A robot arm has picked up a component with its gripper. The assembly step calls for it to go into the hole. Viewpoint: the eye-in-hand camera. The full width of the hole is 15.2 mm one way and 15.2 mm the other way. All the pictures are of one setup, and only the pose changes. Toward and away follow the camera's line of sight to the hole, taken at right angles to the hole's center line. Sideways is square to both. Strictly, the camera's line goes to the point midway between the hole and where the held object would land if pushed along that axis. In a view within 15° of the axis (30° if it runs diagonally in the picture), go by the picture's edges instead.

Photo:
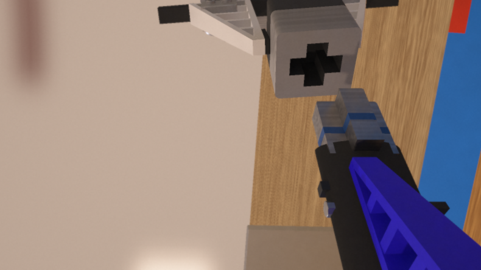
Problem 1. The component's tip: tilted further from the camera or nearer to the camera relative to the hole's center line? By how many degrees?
4 degrees nearer
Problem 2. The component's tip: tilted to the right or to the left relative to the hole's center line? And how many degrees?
3 degrees right
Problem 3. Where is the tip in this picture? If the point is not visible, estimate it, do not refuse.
(343, 109)
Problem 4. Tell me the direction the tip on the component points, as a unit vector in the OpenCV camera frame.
[0.01, -0.70, 0.71]

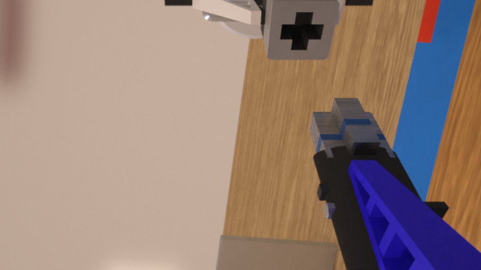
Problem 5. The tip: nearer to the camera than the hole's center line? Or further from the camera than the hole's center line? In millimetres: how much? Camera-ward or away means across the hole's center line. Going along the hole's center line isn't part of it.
0.0 mm
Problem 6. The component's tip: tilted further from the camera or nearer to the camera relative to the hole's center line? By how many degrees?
0 degrees
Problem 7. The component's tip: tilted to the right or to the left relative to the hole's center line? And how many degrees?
0 degrees
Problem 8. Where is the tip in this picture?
(339, 119)
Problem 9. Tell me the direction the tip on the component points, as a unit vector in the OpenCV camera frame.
[0.00, -0.61, 0.79]

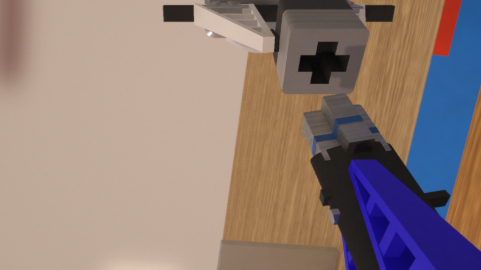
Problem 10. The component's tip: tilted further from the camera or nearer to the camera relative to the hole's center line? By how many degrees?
5 degrees nearer
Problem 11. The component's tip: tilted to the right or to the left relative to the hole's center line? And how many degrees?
5 degrees left
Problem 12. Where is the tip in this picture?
(330, 116)
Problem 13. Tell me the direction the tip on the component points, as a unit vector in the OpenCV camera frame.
[-0.12, -0.63, 0.77]

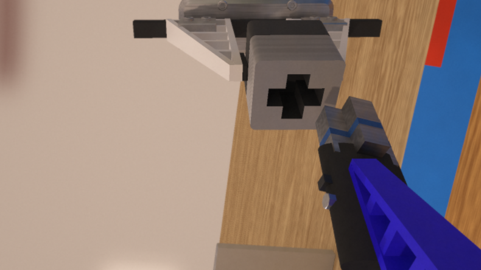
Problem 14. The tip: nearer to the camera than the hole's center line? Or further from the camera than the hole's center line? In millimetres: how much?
5.5 mm further
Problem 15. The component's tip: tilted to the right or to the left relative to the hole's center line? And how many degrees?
5 degrees right
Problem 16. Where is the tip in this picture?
(346, 119)
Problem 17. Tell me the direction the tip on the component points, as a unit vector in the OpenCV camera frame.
[0.08, -0.62, 0.78]

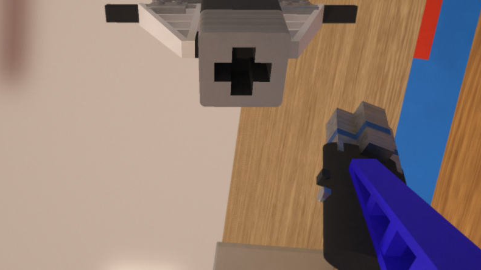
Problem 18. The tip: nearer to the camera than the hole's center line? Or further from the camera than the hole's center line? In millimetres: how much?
18.4 mm further
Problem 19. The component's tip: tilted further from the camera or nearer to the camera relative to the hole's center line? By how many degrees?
6 degrees further
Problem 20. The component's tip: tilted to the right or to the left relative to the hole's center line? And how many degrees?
11 degrees right
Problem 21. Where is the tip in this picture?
(358, 125)
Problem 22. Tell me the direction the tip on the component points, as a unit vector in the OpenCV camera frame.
[0.23, -0.57, 0.79]

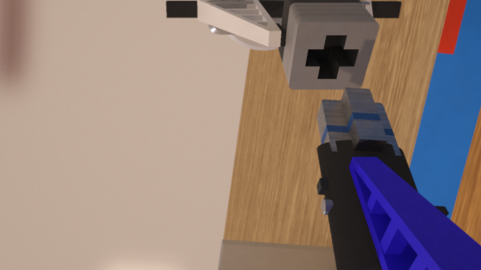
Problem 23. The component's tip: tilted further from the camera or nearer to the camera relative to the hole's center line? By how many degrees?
4 degrees nearer
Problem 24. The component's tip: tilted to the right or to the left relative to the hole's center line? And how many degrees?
7 degrees right
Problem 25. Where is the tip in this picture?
(348, 108)
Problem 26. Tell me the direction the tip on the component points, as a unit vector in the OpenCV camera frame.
[0.07, -0.70, 0.71]

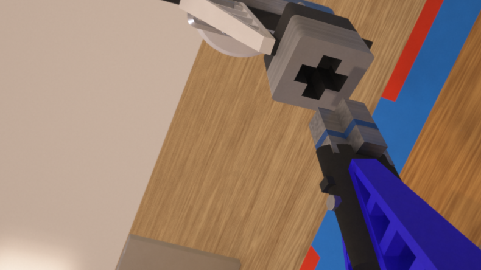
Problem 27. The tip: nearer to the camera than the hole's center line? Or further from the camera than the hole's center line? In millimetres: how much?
0.1 mm nearer
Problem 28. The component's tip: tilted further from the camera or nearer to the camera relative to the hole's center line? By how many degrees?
0 degrees
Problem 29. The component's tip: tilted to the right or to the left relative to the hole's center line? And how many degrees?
0 degrees
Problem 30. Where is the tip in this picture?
(338, 121)
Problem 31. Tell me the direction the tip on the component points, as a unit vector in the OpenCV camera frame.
[0.00, -0.61, 0.80]

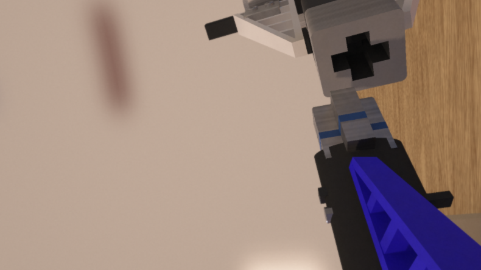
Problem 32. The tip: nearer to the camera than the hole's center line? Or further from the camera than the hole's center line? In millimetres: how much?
0.7 mm further
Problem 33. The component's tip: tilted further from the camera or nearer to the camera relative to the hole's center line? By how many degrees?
5 degrees nearer
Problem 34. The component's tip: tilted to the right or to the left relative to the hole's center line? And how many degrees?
1 degree left
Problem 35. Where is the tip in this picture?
(342, 109)
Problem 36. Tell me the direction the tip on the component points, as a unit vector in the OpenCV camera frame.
[0.00, -0.69, 0.73]
